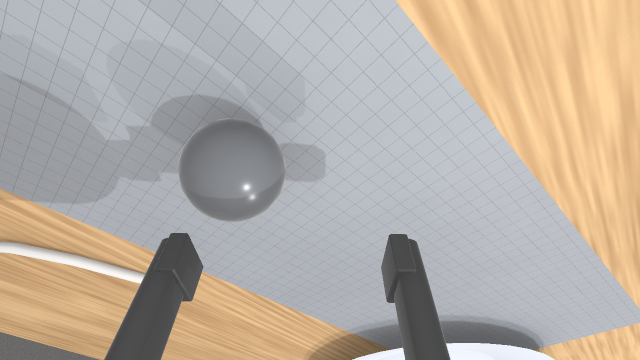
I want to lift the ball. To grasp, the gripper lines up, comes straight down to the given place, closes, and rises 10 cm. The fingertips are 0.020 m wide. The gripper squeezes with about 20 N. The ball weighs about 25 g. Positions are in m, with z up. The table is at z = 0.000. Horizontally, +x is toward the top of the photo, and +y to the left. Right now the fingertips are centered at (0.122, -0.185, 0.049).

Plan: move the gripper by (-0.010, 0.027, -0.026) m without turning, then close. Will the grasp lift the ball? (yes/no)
no

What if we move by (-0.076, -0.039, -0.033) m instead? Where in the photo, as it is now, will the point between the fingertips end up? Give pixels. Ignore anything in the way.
(363, 278)

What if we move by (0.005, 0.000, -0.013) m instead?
(292, 216)
